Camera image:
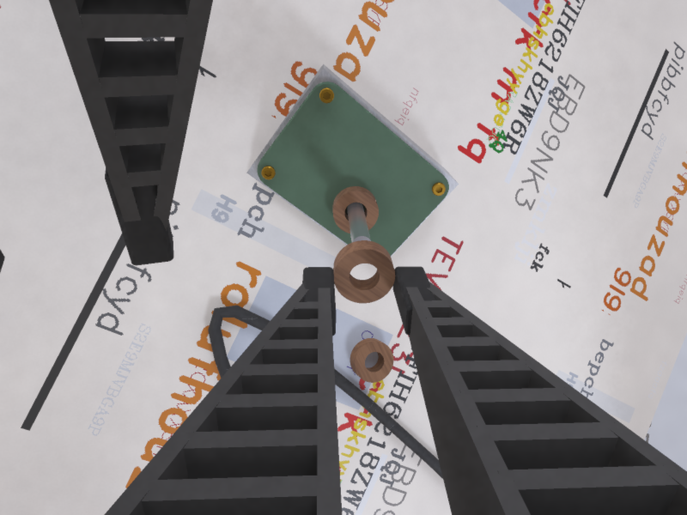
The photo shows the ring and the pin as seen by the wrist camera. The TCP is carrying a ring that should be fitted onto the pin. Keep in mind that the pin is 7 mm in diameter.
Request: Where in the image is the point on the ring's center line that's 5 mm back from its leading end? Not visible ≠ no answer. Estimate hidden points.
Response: x=364, y=274
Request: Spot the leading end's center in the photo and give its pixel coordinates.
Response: x=362, y=267
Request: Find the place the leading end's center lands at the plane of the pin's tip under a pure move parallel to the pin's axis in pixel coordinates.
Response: x=359, y=245
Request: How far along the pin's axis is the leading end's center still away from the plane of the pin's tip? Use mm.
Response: 16.9 mm
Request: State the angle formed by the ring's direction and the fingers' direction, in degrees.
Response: 1 deg
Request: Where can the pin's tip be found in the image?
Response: x=361, y=245
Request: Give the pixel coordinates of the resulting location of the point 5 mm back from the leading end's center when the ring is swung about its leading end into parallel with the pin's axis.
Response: x=364, y=274
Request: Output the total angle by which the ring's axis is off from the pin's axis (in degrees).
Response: 0 deg
